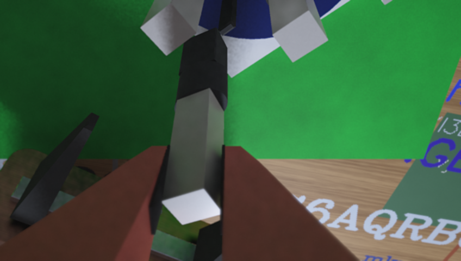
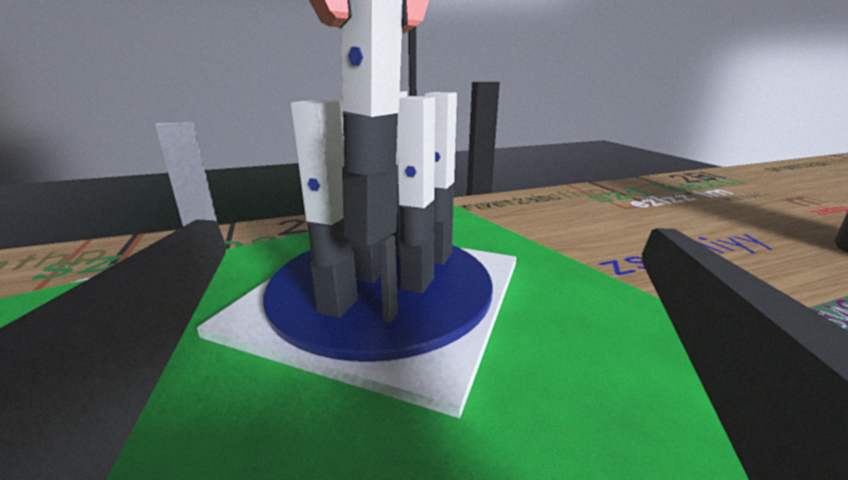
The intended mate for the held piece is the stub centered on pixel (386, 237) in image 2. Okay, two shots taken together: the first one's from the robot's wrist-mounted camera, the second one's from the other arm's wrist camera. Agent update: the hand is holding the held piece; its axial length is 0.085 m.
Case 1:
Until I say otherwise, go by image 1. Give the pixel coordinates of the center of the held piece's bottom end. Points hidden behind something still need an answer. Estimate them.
(205, 44)
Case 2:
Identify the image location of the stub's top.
(226, 29)
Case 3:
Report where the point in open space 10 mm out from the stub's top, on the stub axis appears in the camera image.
(225, 39)
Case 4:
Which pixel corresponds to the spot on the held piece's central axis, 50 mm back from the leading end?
(199, 122)
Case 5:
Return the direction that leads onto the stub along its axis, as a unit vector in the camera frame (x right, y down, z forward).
[0.03, -0.62, 0.78]
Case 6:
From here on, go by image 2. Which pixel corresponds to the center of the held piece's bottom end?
(370, 234)
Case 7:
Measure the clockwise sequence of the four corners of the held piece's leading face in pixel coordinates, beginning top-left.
(342, 236), (372, 222), (396, 231), (367, 247)
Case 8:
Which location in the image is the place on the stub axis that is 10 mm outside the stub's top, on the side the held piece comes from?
(385, 213)
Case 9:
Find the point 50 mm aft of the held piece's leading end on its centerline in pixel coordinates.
(371, 82)
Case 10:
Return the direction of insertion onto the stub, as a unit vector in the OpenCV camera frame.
[0.00, 0.91, 0.41]
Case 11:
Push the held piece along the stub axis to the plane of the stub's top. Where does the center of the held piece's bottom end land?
(371, 247)
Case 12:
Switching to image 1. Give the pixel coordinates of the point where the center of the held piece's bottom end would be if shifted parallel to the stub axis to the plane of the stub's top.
(206, 39)
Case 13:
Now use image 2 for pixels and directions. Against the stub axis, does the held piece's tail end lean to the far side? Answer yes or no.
no
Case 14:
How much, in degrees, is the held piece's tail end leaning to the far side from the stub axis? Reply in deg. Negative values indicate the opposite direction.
-3
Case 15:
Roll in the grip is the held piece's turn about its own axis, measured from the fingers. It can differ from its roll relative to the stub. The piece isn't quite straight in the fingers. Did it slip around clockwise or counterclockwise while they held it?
It slipped around counterclockwise, 24 degrees.
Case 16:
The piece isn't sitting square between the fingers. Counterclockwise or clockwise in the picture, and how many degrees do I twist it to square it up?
Clockwise, 24°
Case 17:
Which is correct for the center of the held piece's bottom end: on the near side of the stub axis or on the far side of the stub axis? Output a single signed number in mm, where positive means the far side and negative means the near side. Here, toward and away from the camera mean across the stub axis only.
-7.9
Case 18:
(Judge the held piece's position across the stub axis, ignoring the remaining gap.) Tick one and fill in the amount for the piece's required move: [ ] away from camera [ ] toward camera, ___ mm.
Away from camera, 7.9 mm
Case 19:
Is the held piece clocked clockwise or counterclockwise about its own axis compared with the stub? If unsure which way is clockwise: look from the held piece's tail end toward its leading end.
clockwise
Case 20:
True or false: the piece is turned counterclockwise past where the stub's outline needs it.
False
